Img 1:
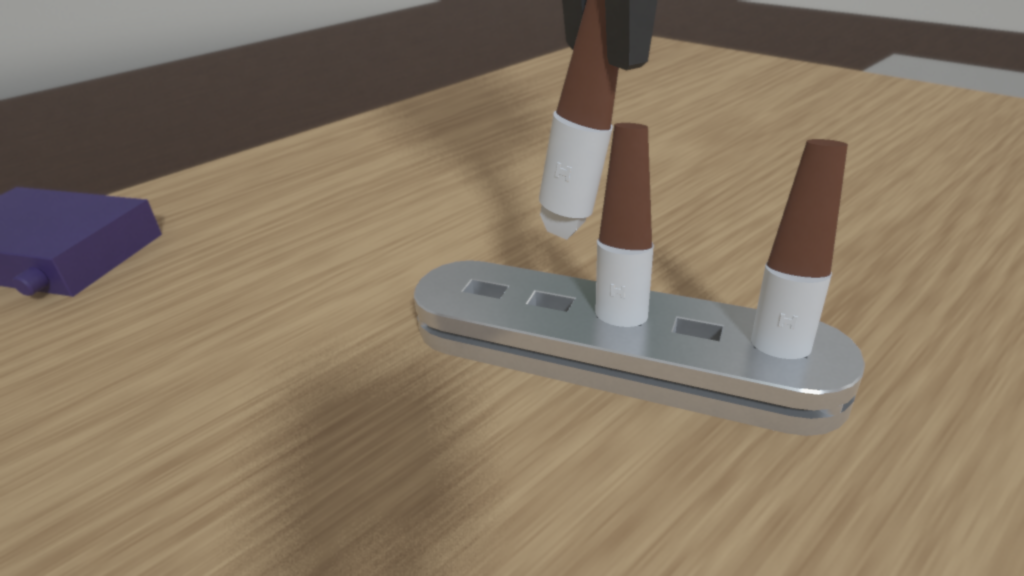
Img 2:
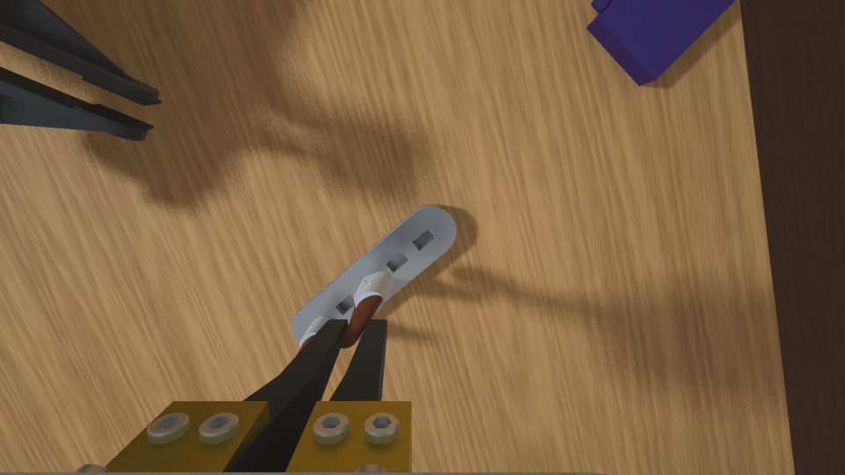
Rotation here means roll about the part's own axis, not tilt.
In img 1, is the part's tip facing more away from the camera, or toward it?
Away
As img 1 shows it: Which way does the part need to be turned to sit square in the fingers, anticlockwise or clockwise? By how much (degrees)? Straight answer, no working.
Clockwise, 32°
